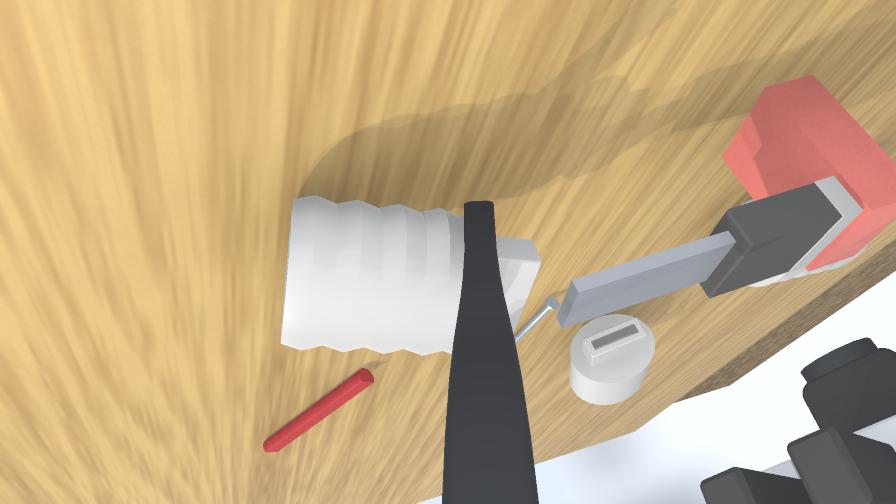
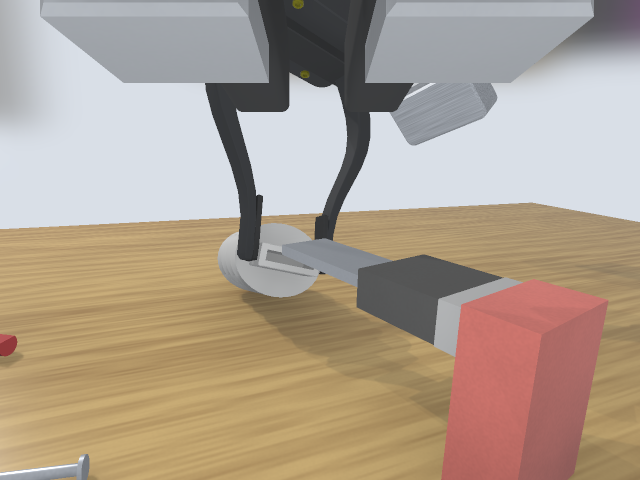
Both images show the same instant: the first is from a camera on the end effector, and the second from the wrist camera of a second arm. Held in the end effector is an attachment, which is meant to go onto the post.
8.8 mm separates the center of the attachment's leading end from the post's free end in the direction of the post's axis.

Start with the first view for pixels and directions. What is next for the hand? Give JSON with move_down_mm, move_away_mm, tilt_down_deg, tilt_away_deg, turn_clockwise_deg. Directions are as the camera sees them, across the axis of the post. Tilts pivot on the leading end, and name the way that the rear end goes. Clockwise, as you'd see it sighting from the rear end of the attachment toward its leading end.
{"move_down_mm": 7.1, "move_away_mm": -3.0, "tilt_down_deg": 20, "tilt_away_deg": 6, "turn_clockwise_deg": 18}

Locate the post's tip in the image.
[566, 305]

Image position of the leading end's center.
[522, 289]

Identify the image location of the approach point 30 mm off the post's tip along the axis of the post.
[455, 341]

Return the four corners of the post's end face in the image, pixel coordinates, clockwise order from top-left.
[571, 279], [578, 292], [562, 328], [556, 316]

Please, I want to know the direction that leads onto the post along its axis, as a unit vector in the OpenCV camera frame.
[0.94, -0.27, 0.22]

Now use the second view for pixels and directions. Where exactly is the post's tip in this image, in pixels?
[304, 246]

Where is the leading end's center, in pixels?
[291, 260]

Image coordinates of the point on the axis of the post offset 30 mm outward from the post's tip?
[264, 230]

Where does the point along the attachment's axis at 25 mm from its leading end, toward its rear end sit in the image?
[272, 260]

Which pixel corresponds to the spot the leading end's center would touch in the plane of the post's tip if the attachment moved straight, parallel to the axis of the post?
[303, 265]

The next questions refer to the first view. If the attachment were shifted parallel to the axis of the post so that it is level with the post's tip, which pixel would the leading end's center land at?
[553, 280]
